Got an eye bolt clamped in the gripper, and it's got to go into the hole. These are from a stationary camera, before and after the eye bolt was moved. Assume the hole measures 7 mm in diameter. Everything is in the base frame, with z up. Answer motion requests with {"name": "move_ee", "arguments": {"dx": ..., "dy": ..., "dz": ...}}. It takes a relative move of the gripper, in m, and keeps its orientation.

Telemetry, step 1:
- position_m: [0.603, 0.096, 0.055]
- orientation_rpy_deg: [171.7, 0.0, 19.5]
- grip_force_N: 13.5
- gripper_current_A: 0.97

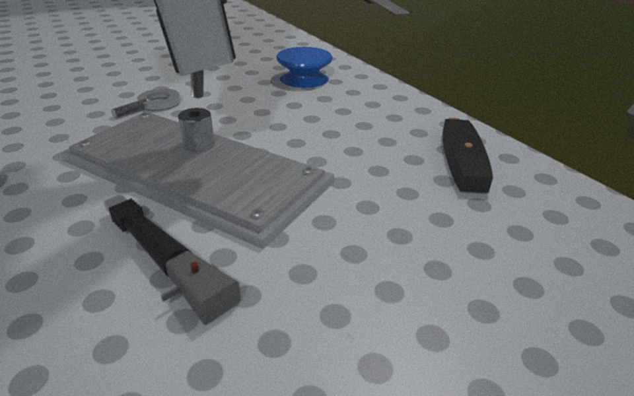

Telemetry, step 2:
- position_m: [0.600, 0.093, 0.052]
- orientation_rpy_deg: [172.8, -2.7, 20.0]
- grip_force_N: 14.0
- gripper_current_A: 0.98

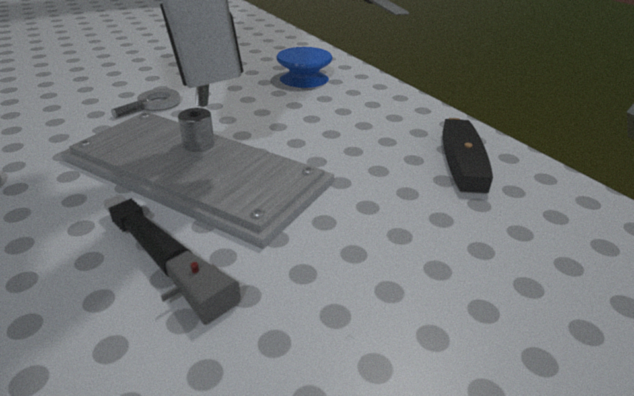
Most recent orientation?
[172.8, -2.7, 20.0]
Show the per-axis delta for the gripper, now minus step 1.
[-0.003, -0.003, -0.003]
